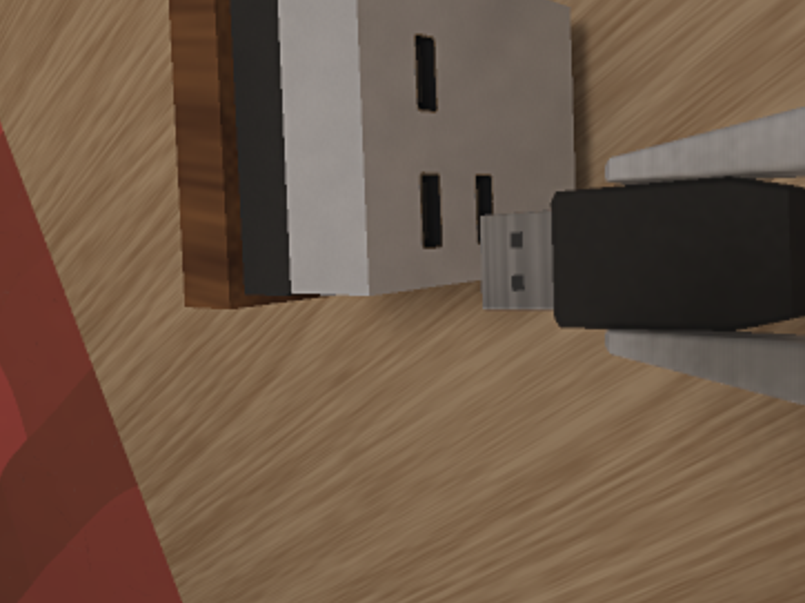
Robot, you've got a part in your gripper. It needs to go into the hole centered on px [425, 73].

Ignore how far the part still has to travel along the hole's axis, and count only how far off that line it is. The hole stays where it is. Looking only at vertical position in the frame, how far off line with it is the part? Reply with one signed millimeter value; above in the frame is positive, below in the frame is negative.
-28.2 mm

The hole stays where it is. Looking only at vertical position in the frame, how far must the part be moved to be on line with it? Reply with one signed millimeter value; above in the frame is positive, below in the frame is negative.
+28.2 mm

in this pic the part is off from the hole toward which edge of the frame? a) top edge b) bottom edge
b

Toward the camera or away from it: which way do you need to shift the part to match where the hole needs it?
Away

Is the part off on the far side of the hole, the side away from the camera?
No

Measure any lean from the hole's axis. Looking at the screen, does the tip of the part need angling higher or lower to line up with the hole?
Higher

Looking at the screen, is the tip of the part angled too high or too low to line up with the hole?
Too low
